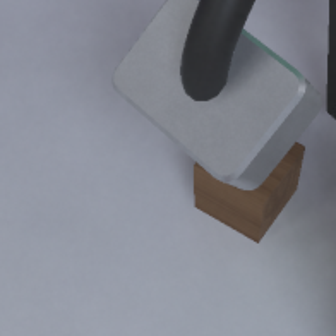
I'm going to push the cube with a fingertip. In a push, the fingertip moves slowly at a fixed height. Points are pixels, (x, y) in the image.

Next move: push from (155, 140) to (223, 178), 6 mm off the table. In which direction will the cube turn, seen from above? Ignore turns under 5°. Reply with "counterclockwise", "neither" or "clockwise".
neither

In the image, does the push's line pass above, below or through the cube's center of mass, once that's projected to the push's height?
Through it

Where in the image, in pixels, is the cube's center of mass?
(247, 177)

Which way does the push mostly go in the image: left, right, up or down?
right
